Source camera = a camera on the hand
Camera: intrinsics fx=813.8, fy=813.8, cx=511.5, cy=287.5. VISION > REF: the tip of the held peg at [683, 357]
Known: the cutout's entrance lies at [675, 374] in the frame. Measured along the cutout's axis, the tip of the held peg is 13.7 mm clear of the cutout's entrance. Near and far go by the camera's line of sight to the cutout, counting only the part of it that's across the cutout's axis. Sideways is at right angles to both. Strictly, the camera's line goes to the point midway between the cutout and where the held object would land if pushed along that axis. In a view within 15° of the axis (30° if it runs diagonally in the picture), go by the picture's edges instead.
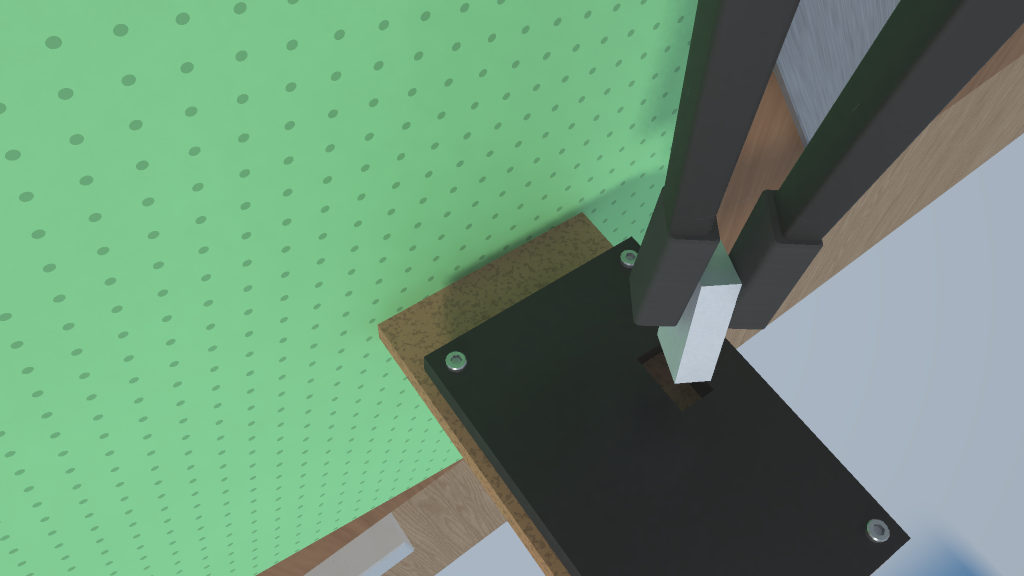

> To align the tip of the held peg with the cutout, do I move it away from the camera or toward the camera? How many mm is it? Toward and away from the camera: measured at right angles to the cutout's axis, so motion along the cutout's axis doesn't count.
away, 3 mm
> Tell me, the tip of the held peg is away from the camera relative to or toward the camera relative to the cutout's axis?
toward
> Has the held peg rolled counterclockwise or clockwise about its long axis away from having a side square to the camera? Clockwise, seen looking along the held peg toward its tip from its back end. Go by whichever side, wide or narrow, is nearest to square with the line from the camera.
counterclockwise
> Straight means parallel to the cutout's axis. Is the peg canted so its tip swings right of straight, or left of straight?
Right
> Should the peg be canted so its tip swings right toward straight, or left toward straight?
Left
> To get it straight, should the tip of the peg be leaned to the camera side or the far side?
Lean it 11° to the far side.
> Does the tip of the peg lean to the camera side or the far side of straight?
It leans to the camera side, by 11°.
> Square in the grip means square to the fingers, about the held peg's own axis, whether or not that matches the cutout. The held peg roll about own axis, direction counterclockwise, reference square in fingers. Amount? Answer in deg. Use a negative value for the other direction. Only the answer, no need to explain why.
6
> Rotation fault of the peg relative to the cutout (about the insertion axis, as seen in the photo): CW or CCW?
CW
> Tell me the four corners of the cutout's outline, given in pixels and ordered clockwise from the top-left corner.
[636, 358], [668, 338], [713, 389], [682, 411]
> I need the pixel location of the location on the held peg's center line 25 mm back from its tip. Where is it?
[706, 275]
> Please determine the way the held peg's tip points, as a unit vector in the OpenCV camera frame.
[-0.04, 0.72, 0.69]
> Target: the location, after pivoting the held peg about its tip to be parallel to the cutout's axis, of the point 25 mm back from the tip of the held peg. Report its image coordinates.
[715, 299]
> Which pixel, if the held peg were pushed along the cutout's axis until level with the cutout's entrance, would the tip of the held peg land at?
[668, 383]
